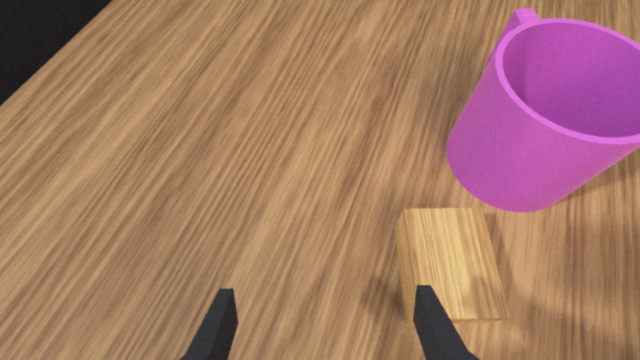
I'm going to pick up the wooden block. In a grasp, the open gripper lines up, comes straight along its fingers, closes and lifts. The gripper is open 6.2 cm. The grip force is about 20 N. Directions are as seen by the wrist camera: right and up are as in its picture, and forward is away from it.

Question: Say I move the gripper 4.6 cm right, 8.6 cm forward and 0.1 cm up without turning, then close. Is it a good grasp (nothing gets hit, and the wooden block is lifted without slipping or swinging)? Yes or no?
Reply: No

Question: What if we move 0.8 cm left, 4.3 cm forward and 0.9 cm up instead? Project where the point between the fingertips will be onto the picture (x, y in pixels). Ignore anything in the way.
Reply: (307, 251)

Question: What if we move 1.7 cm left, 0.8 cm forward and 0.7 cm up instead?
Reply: (277, 278)

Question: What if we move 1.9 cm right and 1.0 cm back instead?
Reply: (386, 316)

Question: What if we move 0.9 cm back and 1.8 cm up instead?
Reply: (325, 257)

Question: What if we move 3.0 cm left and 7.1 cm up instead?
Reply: (240, 100)

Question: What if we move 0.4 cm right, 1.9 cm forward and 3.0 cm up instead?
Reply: (334, 213)

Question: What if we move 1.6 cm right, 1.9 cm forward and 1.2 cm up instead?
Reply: (363, 256)
